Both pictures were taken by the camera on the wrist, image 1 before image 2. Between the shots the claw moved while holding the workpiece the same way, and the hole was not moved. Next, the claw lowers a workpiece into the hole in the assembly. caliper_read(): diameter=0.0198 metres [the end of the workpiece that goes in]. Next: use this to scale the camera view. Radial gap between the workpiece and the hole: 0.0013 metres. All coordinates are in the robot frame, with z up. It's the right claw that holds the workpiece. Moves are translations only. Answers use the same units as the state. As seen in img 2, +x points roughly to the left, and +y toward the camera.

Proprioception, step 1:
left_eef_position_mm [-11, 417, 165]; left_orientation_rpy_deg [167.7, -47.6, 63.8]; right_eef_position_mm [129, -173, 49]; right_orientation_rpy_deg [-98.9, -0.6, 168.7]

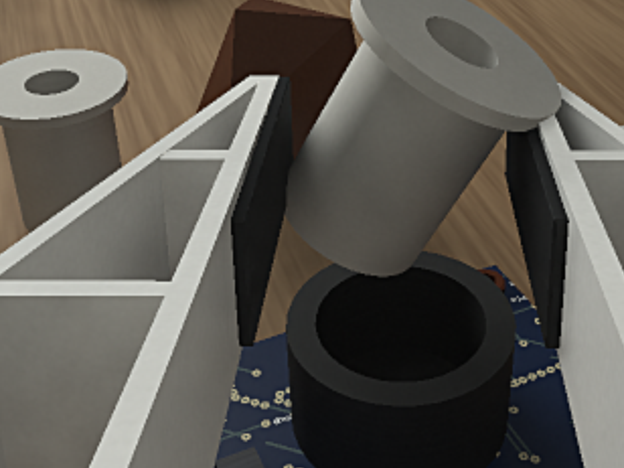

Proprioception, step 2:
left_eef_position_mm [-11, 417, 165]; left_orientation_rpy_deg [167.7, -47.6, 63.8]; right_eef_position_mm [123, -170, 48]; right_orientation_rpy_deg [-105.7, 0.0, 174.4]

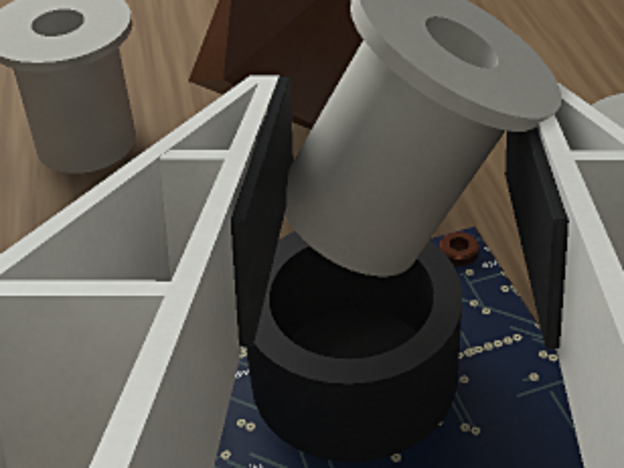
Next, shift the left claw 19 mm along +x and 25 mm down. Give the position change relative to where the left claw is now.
[19, 0, -25]
